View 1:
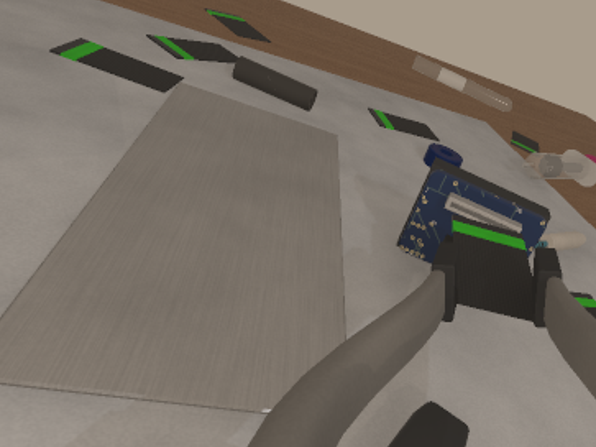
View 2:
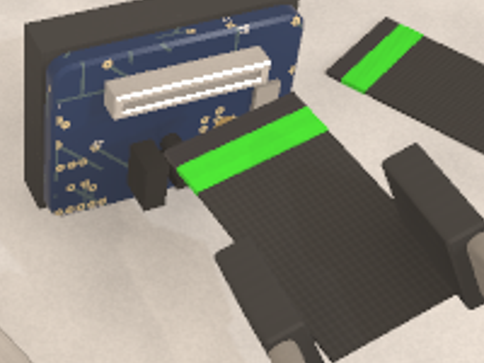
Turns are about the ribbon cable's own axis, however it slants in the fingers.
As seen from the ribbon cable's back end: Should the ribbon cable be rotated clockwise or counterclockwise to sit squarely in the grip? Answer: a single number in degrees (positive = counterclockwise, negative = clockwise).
+19
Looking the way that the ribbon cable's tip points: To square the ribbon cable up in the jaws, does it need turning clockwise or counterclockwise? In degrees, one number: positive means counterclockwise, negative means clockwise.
+19
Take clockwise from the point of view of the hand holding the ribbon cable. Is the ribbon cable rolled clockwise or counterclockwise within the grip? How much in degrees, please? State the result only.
clockwise, 19 degrees
